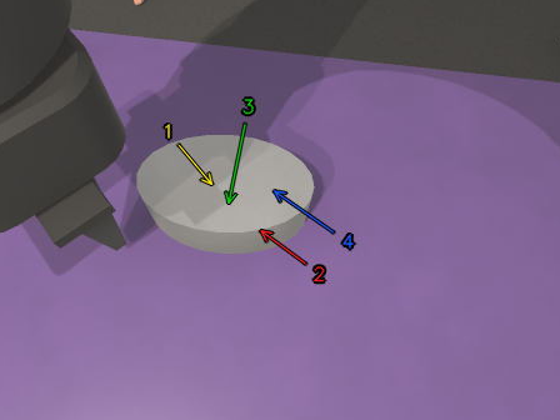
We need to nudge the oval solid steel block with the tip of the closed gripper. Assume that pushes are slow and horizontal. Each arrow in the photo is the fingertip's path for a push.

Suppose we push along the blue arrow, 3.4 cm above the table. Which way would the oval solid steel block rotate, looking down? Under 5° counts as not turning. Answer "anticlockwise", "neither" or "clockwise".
anticlockwise
